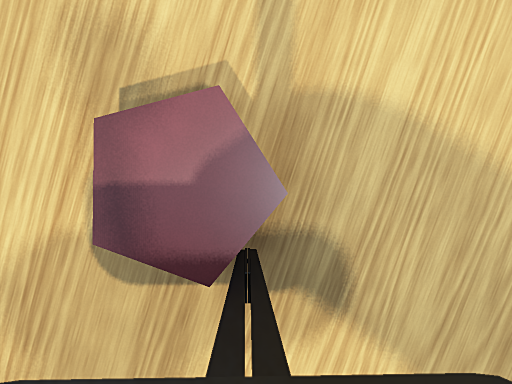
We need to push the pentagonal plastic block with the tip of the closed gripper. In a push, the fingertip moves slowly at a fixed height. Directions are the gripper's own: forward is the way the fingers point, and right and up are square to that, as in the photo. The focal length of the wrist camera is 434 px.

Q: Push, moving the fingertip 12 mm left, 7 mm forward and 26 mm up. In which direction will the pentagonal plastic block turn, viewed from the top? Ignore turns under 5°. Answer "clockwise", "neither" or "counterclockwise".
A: counterclockwise

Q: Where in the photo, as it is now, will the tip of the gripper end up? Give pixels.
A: (219, 201)

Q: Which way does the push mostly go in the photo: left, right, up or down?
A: up

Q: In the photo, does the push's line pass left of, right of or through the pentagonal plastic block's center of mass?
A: Right of it

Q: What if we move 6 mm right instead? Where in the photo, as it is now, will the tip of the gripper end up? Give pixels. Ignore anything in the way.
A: (261, 261)

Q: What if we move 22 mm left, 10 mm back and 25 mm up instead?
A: (189, 220)
